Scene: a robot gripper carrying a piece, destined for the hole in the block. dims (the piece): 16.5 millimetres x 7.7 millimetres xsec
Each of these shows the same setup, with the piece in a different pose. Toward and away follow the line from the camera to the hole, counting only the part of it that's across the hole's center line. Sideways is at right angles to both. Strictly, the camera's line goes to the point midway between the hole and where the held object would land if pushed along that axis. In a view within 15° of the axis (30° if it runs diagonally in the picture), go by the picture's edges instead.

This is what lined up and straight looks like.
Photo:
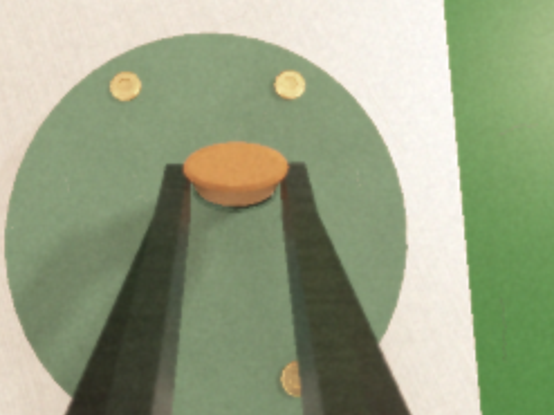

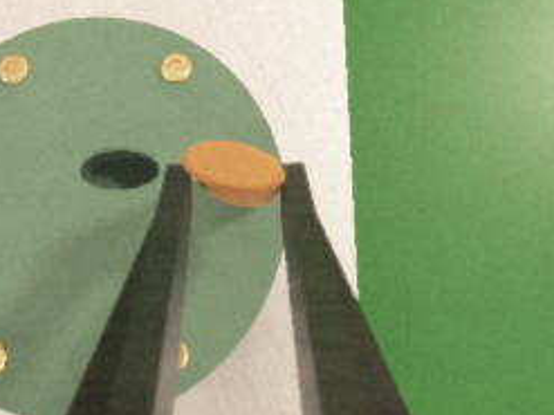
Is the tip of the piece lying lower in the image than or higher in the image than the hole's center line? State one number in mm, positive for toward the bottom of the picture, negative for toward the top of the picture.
+4
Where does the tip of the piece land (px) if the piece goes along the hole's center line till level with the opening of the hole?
(239, 189)

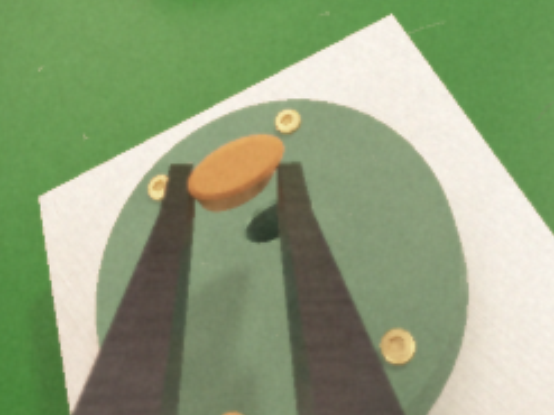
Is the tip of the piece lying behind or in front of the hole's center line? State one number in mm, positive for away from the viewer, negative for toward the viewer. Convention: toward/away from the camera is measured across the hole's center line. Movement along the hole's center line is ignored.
-1
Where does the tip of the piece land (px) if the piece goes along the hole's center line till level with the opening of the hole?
(268, 228)

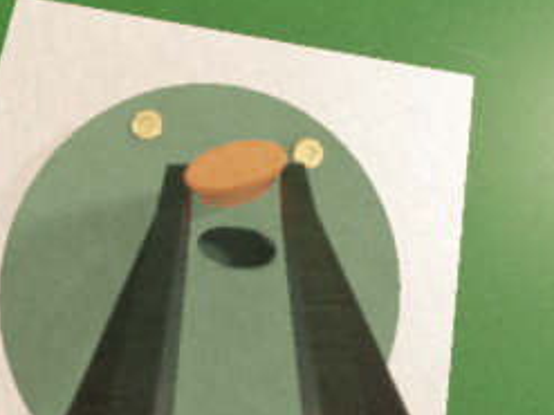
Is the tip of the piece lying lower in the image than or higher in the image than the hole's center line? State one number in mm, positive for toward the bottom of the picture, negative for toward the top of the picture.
-12
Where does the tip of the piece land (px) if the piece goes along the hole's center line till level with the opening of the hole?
(234, 190)

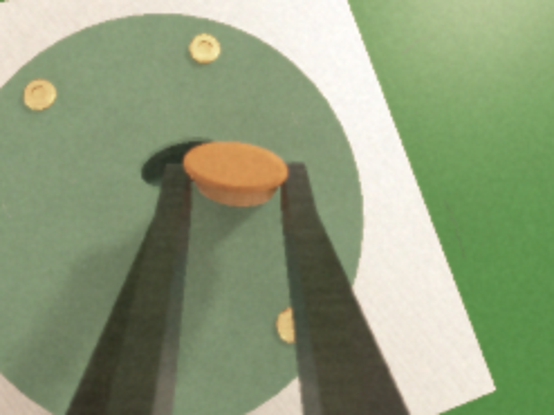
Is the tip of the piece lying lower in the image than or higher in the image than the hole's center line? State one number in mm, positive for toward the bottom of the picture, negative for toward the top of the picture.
+5
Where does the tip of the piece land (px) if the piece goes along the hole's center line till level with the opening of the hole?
(235, 187)
